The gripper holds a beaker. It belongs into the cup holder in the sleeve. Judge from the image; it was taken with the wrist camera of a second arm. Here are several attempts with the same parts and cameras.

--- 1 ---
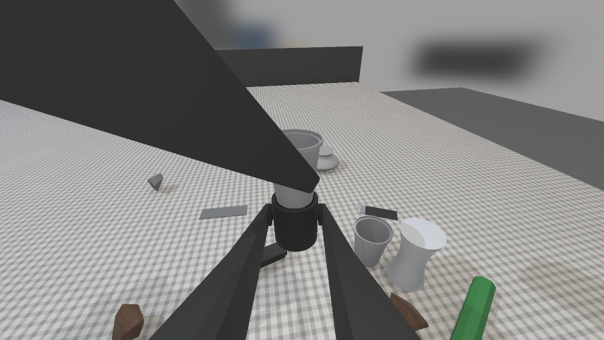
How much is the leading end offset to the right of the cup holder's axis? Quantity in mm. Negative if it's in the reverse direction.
0.0
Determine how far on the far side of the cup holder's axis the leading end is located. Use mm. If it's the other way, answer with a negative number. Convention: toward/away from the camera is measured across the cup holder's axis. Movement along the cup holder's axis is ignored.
0.0
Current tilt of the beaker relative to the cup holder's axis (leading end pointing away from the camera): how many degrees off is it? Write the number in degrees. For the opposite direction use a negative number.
0
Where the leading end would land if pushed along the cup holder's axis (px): [294, 197]

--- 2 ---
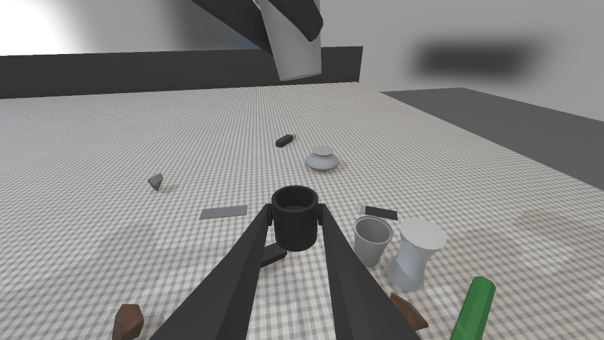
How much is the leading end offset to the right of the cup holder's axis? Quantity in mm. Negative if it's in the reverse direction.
5.4
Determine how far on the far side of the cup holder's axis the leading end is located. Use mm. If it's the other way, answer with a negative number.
18.3
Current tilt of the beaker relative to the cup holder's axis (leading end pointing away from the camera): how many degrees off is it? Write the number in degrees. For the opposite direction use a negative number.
-9
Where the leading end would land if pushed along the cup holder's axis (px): [302, 182]

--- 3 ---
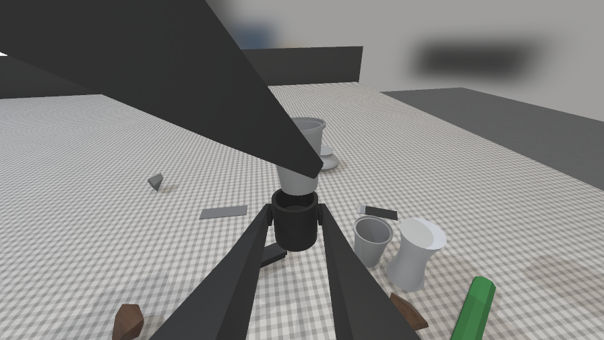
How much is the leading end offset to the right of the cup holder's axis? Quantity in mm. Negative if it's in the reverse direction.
3.2
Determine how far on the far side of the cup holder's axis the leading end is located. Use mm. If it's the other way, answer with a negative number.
2.9
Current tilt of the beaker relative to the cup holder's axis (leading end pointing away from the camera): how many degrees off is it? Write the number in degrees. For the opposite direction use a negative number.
-3
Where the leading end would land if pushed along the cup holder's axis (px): [299, 194]

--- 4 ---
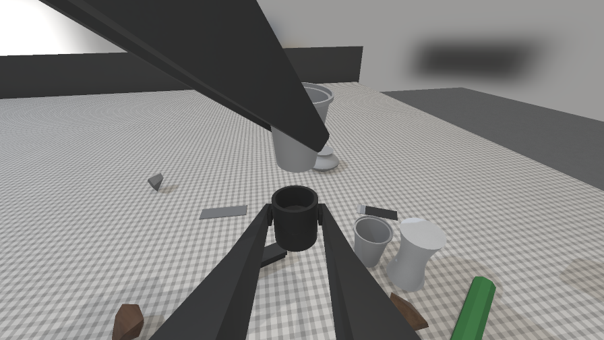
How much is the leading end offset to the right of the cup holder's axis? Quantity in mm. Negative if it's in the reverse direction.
1.6
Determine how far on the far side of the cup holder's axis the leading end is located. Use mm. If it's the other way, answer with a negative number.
1.3
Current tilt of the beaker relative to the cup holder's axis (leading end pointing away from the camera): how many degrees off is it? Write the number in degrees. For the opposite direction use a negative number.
8
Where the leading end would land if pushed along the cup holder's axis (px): [297, 196]

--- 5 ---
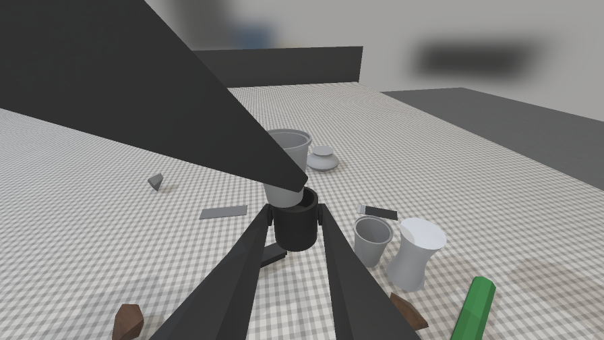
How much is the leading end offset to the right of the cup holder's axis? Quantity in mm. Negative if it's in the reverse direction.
-6.3
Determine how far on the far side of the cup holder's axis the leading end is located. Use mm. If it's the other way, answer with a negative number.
1.5
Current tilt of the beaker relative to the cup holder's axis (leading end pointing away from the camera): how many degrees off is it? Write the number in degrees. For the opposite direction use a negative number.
0
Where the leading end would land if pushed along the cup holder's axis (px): [284, 196]

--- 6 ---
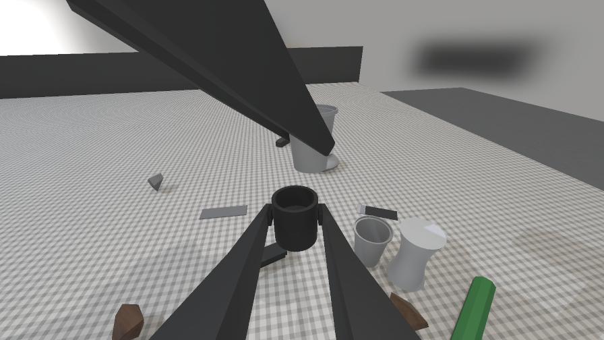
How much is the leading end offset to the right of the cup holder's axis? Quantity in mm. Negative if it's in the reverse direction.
10.8
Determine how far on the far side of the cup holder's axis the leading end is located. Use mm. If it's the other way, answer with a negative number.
23.2
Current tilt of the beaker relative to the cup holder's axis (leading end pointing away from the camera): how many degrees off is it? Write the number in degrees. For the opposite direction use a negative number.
-2
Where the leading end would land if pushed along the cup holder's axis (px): [310, 179]

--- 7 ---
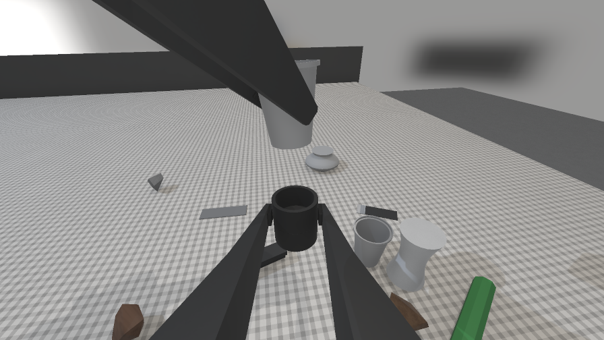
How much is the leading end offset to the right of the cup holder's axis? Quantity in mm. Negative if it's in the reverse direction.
-0.7
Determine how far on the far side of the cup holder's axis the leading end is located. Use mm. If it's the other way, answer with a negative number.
2.4
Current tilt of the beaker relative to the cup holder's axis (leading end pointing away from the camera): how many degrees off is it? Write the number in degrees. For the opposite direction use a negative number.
0
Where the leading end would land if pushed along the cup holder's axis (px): [293, 195]

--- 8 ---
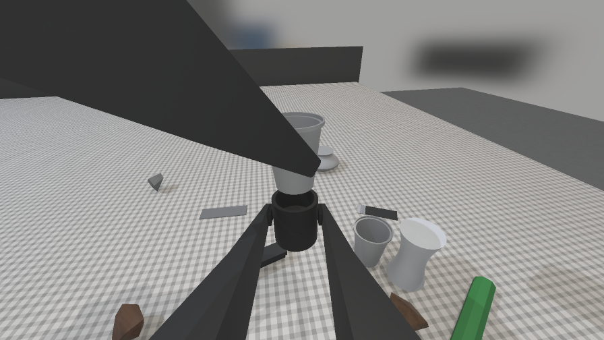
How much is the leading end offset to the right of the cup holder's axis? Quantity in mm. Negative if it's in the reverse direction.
0.4
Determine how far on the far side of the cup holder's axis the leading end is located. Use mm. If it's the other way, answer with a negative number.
-0.8
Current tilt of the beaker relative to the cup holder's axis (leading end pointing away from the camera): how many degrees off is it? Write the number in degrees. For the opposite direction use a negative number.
0
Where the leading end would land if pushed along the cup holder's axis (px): [295, 198]
